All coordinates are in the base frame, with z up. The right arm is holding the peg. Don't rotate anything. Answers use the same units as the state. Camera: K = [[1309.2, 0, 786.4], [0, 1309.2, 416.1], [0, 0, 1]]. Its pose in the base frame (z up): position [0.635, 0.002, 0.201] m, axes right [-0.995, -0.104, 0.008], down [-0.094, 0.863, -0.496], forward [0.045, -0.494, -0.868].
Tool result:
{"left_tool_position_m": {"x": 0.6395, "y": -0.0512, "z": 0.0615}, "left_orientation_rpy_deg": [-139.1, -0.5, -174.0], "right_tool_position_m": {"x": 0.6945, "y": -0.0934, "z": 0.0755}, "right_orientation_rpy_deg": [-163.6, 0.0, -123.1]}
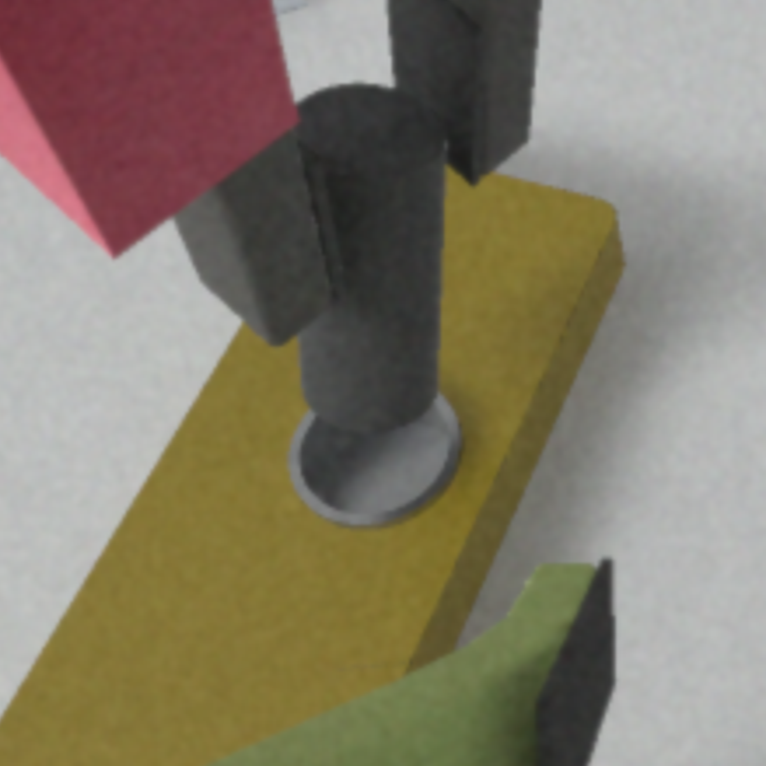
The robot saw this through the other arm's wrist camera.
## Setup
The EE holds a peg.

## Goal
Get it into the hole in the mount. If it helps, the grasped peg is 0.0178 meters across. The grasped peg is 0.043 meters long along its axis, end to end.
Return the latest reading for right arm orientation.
[-163.6, 0.0, -123.1]
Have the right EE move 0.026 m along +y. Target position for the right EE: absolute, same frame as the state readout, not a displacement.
{"x": 0.6945, "y": -0.0674, "z": 0.0755}
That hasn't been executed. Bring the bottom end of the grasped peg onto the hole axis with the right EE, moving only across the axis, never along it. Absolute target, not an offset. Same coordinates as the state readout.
{"x": 0.6971, "y": -0.0914, "z": 0.0755}
